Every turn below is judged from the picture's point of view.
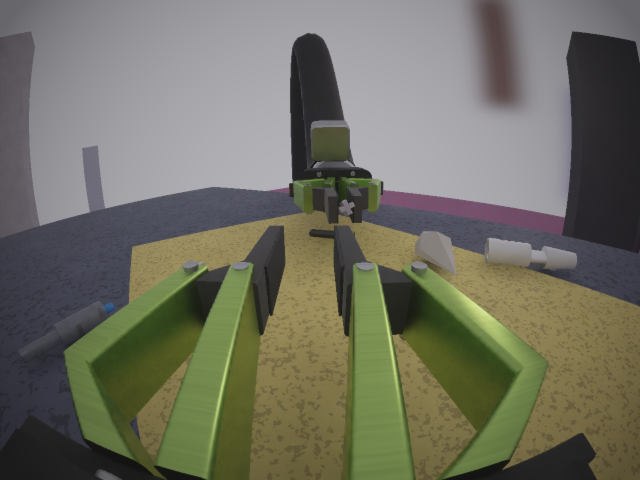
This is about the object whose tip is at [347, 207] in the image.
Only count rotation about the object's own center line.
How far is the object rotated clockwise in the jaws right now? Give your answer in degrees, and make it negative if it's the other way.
-24
